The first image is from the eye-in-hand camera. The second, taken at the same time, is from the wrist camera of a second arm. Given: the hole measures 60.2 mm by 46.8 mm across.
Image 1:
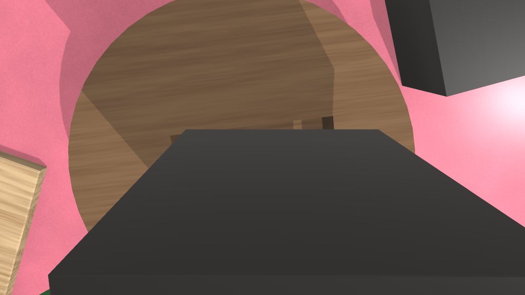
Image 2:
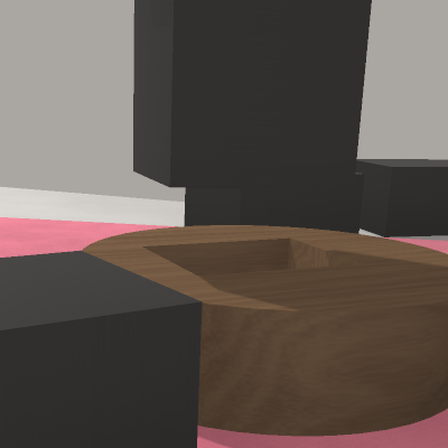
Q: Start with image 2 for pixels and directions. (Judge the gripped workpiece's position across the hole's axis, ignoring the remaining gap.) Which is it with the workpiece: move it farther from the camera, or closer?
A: Move it farther from the camera, 6.6 mm.
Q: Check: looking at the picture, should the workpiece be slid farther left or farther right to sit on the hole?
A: Farther right
